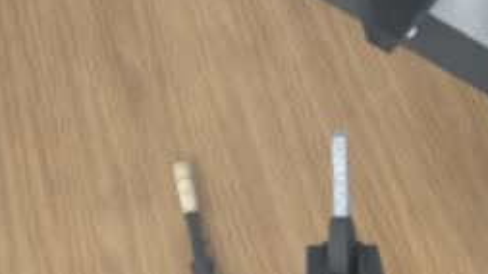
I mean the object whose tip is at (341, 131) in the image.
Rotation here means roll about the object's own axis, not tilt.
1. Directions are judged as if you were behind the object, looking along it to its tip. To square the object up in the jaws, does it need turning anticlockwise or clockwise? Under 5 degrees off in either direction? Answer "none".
clockwise
